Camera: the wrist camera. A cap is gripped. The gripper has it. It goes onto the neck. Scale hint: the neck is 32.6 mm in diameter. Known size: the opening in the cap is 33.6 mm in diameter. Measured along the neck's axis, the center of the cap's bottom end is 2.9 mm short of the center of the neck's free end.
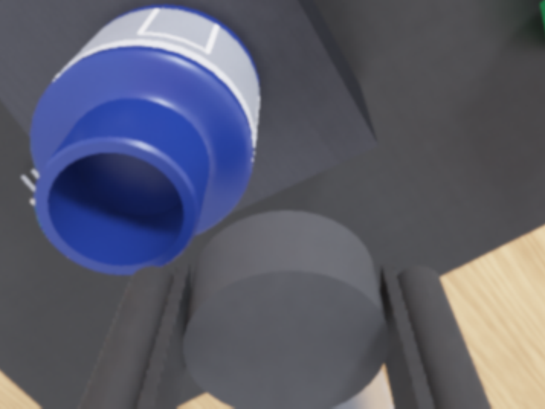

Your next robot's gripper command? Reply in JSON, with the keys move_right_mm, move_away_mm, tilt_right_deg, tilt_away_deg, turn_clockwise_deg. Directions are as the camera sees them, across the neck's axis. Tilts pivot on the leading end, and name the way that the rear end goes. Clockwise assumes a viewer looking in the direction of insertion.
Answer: {"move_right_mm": -35.5, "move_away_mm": -7.6, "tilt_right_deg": -2, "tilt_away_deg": -3, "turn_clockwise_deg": 0}
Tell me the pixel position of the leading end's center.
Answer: (284, 282)
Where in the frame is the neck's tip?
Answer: (116, 211)
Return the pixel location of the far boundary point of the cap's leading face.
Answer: (265, 345)
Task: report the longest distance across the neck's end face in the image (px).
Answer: 161 px
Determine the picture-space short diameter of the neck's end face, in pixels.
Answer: 130 px
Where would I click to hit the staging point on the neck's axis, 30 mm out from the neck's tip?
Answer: (59, 338)
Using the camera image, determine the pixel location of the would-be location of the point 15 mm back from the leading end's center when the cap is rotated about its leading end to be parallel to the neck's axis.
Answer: (283, 345)
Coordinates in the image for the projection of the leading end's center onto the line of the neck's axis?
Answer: (111, 220)
